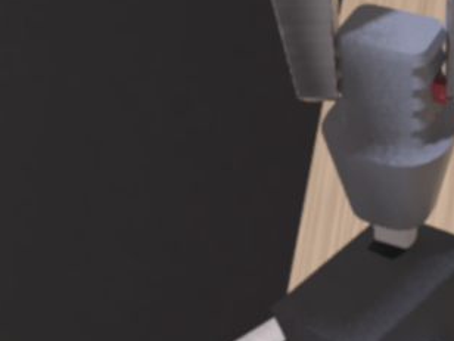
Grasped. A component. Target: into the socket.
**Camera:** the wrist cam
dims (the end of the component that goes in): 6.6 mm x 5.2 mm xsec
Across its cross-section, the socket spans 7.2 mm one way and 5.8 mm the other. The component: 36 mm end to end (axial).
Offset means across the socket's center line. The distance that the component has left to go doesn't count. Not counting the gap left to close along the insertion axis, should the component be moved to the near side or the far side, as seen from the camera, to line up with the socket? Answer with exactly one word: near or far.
far
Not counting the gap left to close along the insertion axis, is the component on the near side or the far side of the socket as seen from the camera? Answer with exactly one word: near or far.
near
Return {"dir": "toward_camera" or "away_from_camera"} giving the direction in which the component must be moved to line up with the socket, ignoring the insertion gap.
{"dir": "away_from_camera"}
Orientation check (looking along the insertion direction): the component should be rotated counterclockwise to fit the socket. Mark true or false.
False
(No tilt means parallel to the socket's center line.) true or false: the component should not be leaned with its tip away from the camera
true
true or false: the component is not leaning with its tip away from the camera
false
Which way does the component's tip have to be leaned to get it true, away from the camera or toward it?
Toward
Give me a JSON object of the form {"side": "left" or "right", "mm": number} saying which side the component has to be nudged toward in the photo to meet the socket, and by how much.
{"side": "left", "mm": 1.6}
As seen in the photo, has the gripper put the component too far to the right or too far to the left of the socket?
It has put it too far to the right.
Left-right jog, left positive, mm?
1.6 mm
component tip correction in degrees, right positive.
12
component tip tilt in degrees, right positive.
-12
